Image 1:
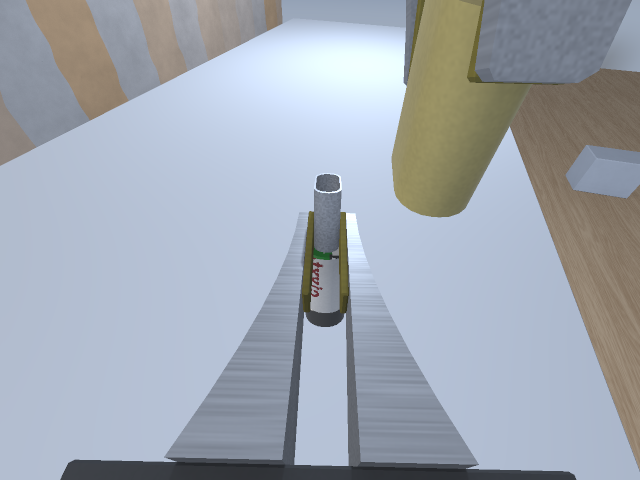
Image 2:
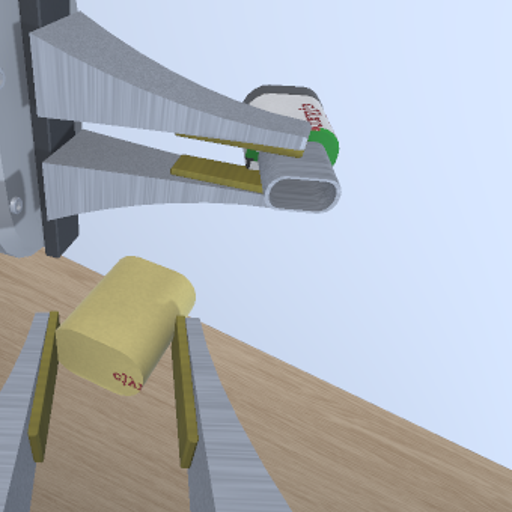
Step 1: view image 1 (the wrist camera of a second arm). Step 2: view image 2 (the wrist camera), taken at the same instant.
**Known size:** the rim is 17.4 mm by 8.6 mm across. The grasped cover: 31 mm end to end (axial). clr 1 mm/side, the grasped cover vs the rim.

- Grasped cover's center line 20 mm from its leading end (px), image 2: [118, 332]
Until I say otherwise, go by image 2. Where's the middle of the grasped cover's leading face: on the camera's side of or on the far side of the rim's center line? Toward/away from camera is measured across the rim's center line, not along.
Far side
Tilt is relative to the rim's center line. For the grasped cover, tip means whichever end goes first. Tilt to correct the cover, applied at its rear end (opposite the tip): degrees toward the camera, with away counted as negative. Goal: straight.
-5°
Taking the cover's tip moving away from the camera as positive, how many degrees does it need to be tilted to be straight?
-5°
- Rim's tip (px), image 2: [302, 195]
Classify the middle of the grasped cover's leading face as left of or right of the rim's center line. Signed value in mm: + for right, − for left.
-36.5
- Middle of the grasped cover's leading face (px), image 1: [427, 176]
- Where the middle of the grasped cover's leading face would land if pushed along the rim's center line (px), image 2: [158, 253]
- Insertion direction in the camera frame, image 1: [-0.02, 0.85, 0.53]
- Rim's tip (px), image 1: [328, 182]
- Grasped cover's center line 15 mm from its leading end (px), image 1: [452, 105]
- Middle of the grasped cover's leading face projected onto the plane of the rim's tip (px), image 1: [414, 237]
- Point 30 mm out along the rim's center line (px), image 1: [330, 77]
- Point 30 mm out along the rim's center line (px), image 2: [323, 270]
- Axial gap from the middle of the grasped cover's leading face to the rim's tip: 14.6 mm
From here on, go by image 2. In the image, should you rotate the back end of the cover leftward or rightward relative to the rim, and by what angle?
Rightward, 19°
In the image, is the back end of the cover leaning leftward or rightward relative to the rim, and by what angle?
Leftward, 19°
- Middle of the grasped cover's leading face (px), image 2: [154, 285]
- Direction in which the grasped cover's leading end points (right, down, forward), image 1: [-0.01, 0.62, 0.79]
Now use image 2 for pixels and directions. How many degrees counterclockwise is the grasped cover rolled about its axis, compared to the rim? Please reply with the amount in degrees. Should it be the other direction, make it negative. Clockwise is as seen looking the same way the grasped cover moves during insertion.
-4
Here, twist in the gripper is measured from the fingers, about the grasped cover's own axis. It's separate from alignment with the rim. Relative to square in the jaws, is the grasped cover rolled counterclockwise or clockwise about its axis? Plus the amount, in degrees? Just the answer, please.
4 degrees clockwise
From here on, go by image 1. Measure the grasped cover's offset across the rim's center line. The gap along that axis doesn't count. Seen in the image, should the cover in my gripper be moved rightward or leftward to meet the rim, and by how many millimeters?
Leftward, 24.5 mm
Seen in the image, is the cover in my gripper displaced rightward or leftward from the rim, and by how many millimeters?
Rightward, 24.5 mm
